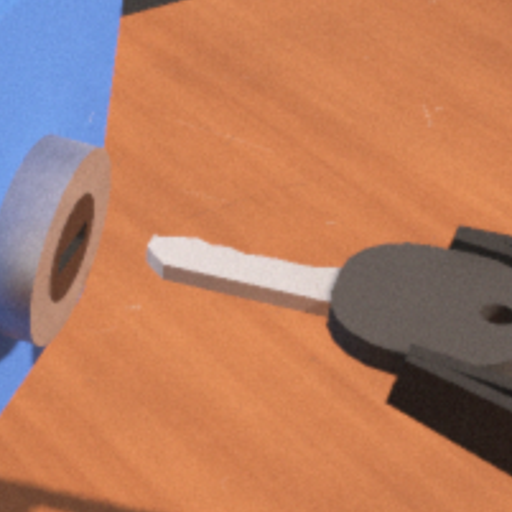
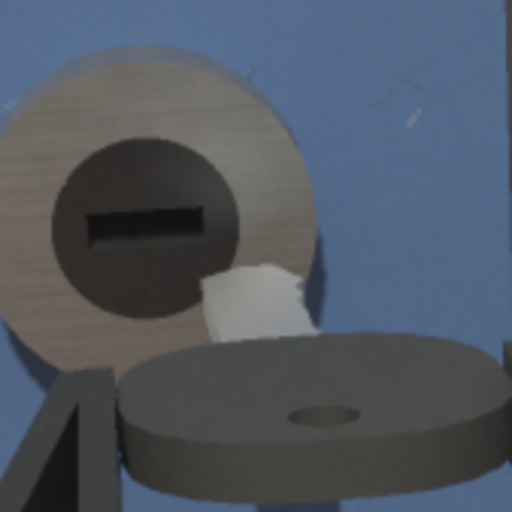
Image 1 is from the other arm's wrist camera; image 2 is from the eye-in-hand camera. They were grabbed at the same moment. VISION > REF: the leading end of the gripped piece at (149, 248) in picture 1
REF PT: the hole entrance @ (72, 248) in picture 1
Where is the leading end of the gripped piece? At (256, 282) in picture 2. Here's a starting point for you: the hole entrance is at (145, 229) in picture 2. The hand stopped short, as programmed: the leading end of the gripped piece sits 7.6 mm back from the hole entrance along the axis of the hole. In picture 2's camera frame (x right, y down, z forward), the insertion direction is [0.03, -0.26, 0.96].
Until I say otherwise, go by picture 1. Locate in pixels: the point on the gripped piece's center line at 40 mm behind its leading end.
(490, 325)
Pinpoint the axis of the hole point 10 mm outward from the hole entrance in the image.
(149, 271)
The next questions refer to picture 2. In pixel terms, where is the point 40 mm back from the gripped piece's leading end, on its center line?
(324, 443)
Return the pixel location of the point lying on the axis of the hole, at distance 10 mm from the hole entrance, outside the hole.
(148, 266)
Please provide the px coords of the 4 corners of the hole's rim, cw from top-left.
(85, 214), (202, 206), (205, 244), (88, 252)
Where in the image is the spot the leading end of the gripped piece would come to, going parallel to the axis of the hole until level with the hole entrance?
(249, 253)
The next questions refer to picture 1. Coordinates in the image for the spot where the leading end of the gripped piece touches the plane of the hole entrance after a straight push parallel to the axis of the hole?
(92, 232)
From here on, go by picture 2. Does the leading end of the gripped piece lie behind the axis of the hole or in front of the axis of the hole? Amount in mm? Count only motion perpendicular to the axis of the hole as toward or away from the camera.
behind, 3.2 mm
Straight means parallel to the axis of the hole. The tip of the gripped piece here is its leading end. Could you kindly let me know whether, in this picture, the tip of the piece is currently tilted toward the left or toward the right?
The tip is tilted toward the left.
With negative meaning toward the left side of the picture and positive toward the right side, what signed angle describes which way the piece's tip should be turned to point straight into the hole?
+2°
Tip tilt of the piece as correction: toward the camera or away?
As correction, the tip should be tilted 3° toward the camera.
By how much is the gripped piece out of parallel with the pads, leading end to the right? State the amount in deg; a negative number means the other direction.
-2
